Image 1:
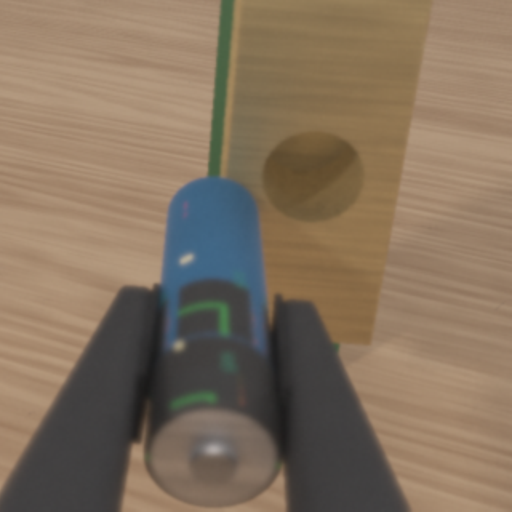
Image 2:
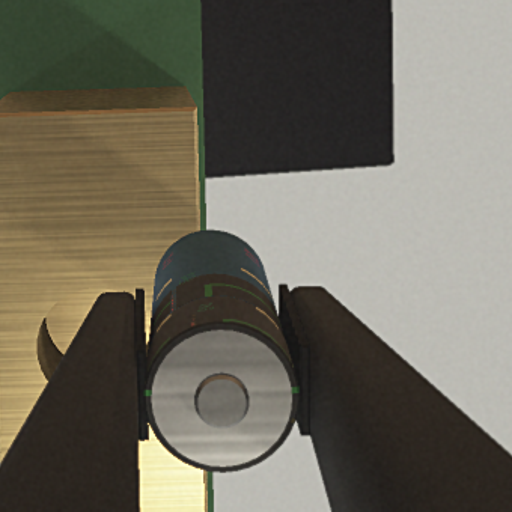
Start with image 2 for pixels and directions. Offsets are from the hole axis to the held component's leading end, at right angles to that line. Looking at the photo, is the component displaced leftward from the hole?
No
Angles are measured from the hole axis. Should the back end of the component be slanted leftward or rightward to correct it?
It should be slanted rightward.
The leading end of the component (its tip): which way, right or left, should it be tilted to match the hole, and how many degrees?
Left, 2°
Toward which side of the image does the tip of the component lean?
Right
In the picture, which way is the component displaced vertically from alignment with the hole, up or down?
Up
